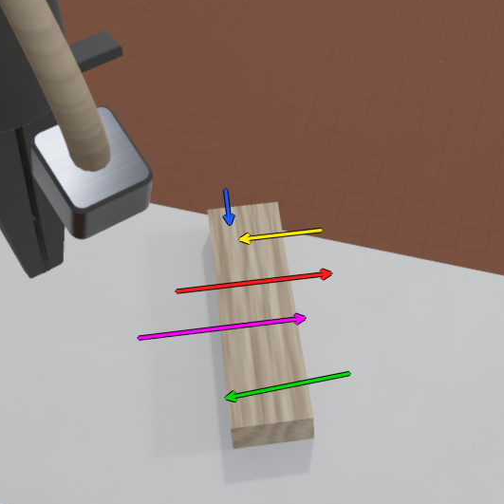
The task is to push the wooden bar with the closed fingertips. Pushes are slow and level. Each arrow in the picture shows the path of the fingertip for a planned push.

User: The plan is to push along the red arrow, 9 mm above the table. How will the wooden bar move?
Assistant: It slides, and turns clockwise by about 45° (seen from above).
